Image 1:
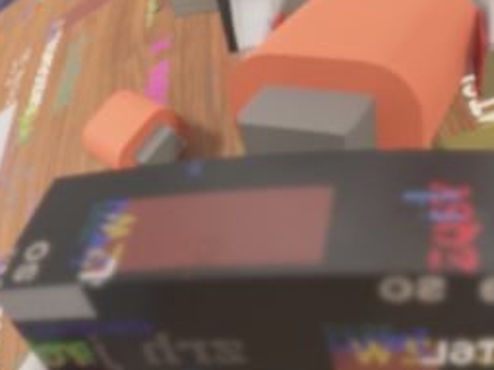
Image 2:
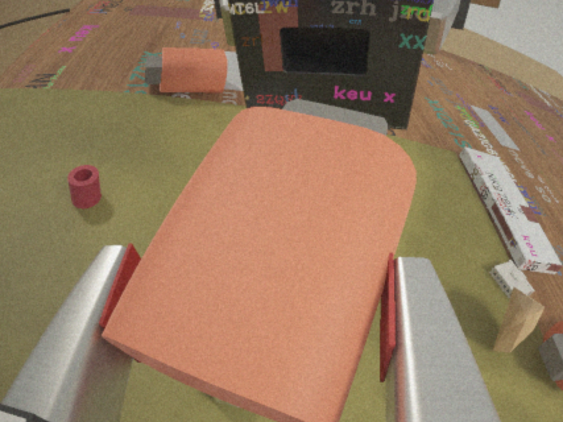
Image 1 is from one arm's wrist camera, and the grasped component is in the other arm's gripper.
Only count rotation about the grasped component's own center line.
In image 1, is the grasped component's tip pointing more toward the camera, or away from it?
Toward
